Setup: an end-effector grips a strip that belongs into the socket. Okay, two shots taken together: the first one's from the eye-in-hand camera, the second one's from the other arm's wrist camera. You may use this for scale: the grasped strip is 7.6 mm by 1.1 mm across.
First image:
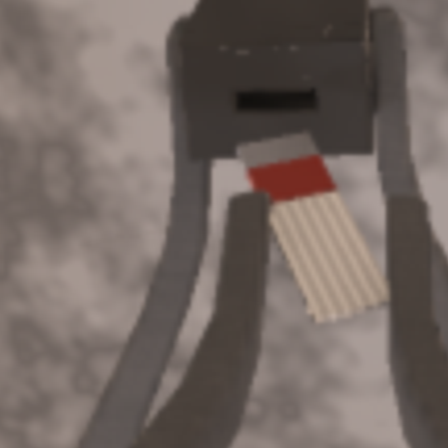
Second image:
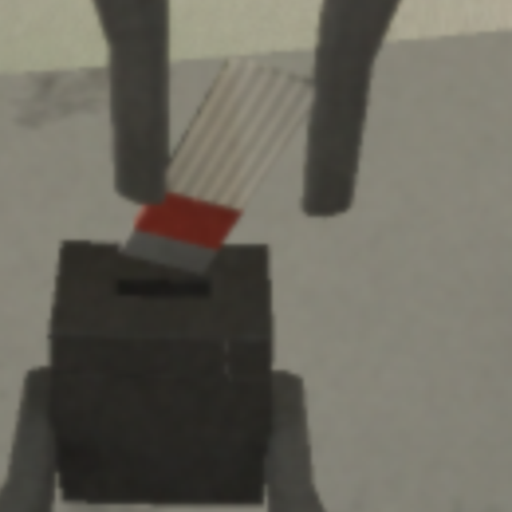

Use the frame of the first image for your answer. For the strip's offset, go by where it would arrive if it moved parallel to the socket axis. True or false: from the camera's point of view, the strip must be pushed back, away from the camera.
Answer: False
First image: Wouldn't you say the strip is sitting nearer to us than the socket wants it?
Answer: No
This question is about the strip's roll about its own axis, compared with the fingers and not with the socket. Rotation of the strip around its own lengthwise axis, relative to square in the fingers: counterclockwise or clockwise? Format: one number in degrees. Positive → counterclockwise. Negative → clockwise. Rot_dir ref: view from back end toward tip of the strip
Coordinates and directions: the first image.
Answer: 2
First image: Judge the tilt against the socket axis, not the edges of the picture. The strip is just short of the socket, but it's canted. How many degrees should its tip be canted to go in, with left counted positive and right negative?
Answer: -23°
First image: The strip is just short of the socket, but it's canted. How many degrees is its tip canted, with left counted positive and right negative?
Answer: +23°
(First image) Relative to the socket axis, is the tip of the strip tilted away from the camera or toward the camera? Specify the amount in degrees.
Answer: Toward, 10 degrees
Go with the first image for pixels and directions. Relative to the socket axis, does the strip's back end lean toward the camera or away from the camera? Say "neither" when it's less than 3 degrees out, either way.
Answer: Away
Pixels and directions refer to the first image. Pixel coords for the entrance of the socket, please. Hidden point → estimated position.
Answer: (274, 101)
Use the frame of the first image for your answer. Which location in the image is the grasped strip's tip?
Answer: (272, 143)
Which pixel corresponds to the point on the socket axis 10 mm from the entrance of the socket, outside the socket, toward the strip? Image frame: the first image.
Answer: (267, 135)
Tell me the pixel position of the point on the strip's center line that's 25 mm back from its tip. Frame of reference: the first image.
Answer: (349, 299)
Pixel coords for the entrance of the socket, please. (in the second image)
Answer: (162, 286)
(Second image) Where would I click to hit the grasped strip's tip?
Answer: (161, 258)
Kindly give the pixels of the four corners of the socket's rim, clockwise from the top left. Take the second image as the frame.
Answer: (115, 276), (211, 278), (211, 295), (114, 293)
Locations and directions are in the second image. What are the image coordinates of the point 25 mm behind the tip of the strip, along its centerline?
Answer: (268, 85)
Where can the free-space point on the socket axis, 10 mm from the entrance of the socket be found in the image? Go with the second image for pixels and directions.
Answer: (162, 201)
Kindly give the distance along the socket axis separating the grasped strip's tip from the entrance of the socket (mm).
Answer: 6 mm
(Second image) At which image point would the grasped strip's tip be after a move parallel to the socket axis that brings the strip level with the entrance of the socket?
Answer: (162, 305)
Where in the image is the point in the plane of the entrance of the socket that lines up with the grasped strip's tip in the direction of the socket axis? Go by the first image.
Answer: (276, 124)
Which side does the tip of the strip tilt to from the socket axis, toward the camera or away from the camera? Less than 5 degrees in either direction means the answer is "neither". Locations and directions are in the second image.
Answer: Away
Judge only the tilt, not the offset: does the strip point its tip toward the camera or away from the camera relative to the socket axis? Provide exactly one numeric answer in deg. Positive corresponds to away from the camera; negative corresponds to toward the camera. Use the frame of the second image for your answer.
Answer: 17
